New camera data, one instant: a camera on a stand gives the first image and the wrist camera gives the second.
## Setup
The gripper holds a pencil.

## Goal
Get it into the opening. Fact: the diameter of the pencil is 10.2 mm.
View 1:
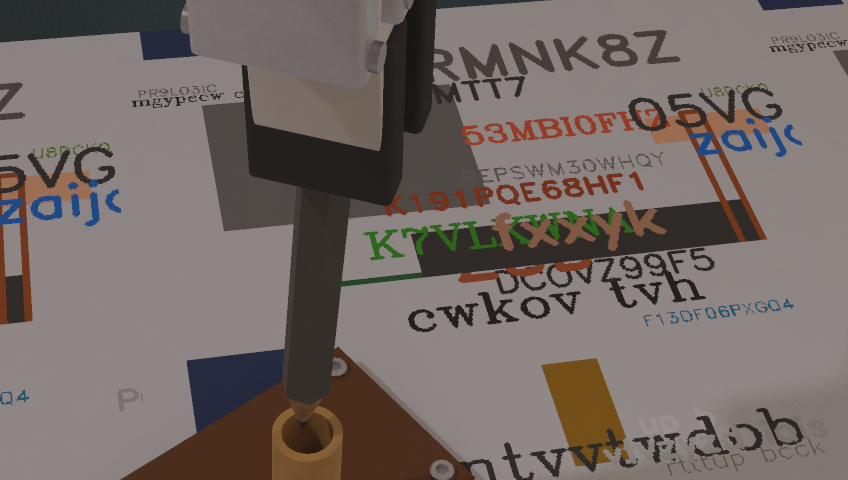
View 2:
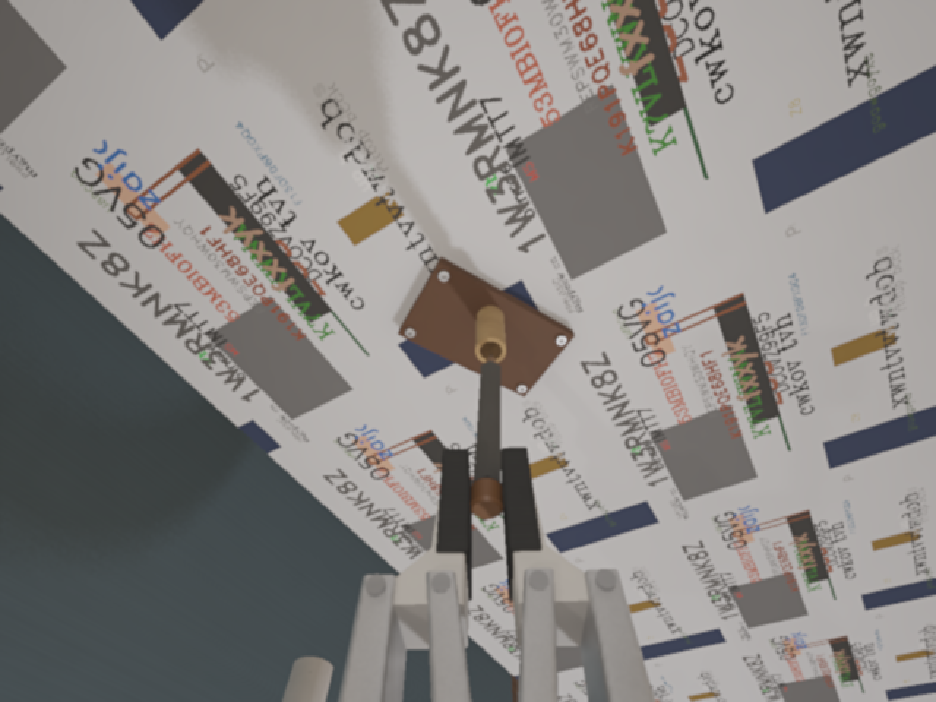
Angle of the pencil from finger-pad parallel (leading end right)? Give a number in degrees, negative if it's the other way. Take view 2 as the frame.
3
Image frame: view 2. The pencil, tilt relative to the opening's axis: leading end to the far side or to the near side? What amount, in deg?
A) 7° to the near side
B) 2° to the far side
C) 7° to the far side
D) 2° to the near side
B
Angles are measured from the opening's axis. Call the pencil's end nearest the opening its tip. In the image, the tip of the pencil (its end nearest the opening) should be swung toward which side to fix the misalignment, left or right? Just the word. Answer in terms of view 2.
left
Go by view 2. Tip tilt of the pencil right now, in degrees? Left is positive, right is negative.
-2°
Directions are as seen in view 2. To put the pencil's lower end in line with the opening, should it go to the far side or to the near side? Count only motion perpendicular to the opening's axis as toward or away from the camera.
near side
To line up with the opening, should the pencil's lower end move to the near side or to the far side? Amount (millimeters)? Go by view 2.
near side, 1.2 mm
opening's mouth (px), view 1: (307, 432)
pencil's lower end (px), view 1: (302, 425)
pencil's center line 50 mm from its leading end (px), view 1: (317, 257)
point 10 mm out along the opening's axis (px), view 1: (308, 402)
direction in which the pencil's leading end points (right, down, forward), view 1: [-0.11, 0.70, 0.70]
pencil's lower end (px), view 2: (491, 355)
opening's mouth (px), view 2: (490, 351)
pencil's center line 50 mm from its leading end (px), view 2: (488, 422)
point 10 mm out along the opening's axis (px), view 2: (491, 362)
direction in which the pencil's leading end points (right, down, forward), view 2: [0.06, -0.50, 0.86]
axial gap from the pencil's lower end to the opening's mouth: 1.9 mm
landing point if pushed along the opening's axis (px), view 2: (490, 353)
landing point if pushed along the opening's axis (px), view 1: (302, 431)
